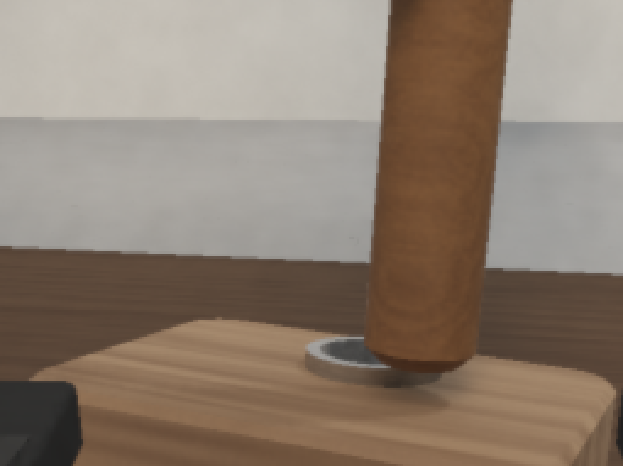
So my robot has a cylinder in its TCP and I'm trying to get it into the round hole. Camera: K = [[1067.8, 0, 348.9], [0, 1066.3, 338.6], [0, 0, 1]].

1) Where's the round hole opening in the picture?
[374, 351]

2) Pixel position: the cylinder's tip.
[418, 362]

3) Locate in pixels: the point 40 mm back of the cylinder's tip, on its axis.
[449, 24]

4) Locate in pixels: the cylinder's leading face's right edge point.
[458, 366]

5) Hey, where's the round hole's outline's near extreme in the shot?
[372, 364]

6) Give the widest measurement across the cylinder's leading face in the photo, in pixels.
80 px

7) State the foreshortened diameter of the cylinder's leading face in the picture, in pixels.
19 px

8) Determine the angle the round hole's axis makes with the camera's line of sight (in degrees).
77°

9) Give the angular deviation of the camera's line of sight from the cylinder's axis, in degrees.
76°

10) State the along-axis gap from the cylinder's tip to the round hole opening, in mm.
2.0 mm

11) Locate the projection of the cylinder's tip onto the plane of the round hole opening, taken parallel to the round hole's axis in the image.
[417, 378]

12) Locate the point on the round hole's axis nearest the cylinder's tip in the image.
[376, 336]

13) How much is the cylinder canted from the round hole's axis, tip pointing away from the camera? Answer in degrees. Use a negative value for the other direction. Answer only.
+1

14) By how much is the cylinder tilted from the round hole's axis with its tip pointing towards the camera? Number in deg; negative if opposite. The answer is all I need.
-1

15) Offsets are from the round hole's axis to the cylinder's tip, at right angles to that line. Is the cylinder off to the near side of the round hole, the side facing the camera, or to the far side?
near

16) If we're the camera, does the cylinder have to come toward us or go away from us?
away from us

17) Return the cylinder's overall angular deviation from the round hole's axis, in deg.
1°
